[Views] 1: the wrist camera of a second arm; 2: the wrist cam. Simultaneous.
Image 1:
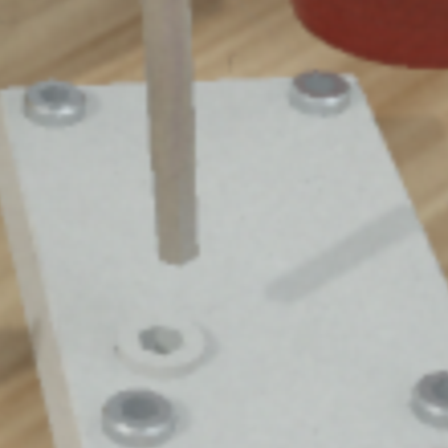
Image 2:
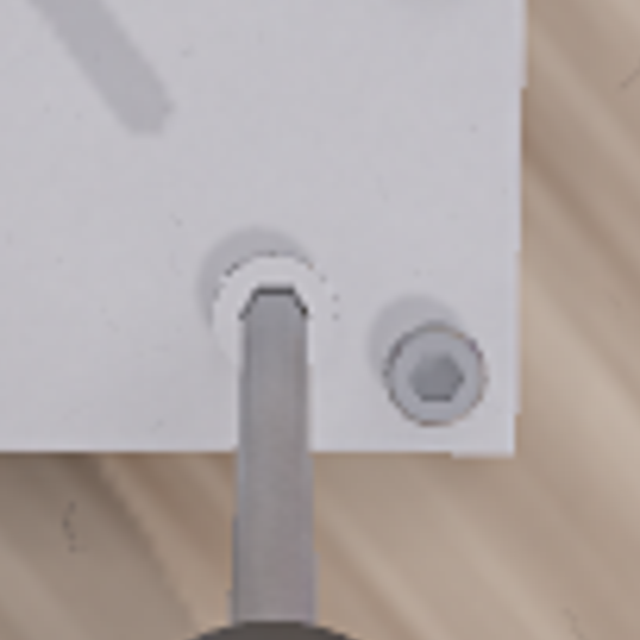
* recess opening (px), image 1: [161, 340]
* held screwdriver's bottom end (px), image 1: [177, 255]
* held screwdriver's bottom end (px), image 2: [274, 321]
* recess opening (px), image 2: [274, 317]
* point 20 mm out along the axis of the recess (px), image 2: [274, 354]
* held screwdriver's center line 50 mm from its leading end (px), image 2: [273, 542]
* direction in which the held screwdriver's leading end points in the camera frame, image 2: [0.07, -0.29, 0.96]
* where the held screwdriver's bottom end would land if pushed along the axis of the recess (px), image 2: [275, 304]
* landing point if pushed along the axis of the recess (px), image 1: [170, 339]
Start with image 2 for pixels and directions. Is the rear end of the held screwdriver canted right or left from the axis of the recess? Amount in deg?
right, 0.1°
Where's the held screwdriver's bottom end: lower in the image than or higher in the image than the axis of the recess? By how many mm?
higher, 1 mm
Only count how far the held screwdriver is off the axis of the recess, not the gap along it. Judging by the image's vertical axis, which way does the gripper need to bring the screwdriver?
Down
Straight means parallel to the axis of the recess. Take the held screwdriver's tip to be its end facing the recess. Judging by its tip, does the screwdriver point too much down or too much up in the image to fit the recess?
up
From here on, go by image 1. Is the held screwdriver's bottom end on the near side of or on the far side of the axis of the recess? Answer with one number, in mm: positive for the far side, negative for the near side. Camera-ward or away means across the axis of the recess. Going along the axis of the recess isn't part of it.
0
